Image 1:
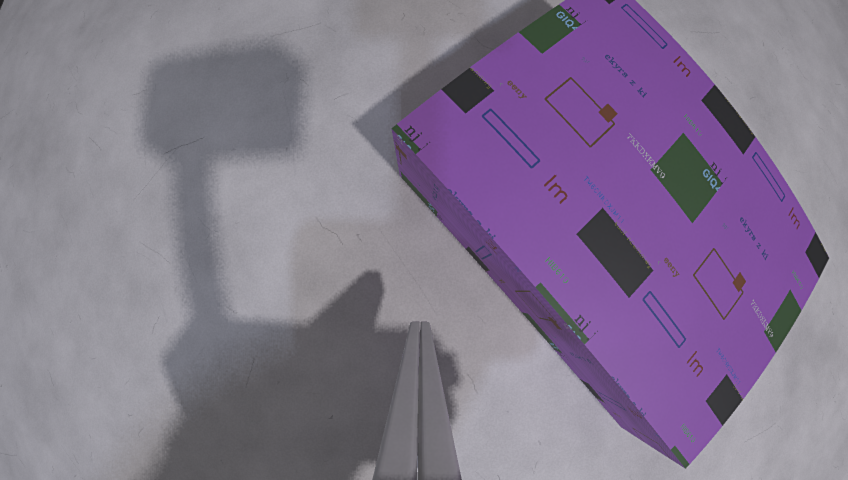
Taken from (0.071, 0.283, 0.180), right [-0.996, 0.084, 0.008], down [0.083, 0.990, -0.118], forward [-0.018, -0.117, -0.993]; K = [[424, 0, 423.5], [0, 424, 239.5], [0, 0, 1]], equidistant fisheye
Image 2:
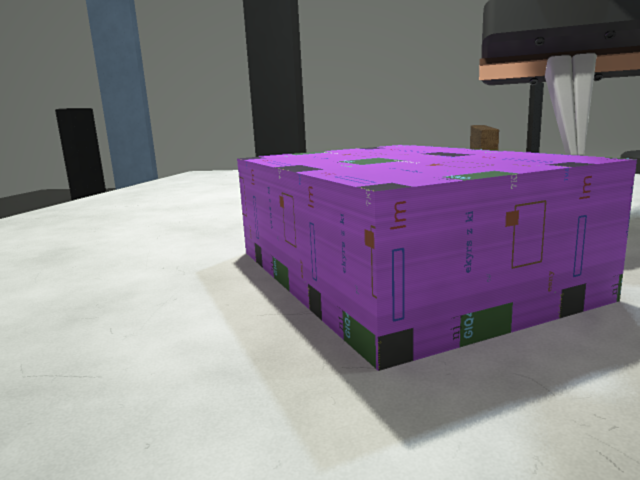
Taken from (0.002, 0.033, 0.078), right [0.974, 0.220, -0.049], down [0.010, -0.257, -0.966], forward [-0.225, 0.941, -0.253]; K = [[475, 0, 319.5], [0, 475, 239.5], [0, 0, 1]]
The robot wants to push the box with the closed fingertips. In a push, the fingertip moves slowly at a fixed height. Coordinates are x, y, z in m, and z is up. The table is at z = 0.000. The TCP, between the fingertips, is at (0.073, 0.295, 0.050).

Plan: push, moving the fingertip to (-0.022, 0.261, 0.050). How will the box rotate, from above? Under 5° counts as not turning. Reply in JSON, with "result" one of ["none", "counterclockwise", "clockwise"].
{"result": "none"}
